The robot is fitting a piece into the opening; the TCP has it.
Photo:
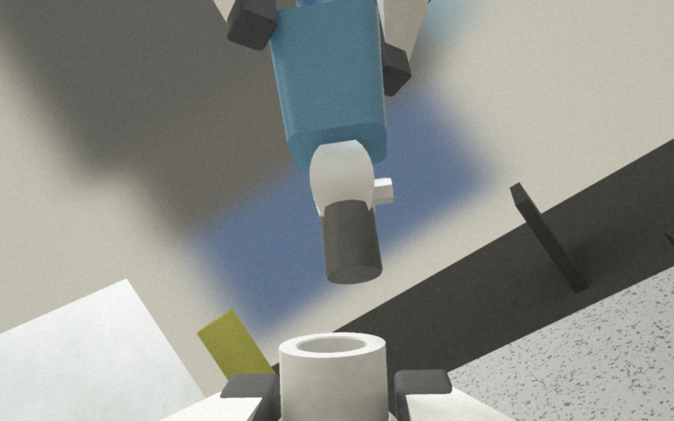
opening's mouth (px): [332, 343]
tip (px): [354, 275]
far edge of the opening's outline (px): [332, 336]
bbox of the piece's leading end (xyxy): [327, 265, 381, 284]
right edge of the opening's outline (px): [367, 342]
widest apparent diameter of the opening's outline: 70 px
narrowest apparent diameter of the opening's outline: 16 px
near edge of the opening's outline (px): [331, 352]
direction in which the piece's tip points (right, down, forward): [0.10, 0.89, -0.45]
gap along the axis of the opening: 9.7 mm
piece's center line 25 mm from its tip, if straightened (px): [348, 147]
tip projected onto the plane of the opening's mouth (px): [356, 325]

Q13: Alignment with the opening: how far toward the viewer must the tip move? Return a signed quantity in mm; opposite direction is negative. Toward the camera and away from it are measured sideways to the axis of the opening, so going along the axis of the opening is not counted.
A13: 14.1

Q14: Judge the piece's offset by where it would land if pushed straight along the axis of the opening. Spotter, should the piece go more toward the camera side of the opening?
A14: Yes

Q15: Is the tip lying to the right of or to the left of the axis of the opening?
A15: right

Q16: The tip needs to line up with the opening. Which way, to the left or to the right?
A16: left

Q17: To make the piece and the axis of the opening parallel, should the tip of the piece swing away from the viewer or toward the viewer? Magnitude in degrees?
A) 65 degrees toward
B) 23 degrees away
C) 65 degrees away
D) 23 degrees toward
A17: B
